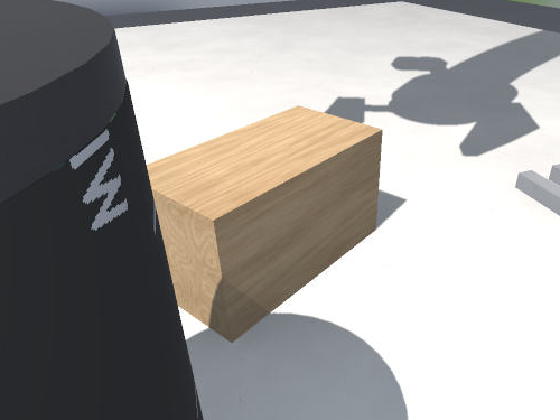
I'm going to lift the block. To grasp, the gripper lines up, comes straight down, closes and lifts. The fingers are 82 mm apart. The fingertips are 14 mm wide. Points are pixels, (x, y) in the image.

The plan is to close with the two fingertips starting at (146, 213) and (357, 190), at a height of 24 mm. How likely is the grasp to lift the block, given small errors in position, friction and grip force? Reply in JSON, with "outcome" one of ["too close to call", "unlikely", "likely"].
{"outcome": "unlikely"}
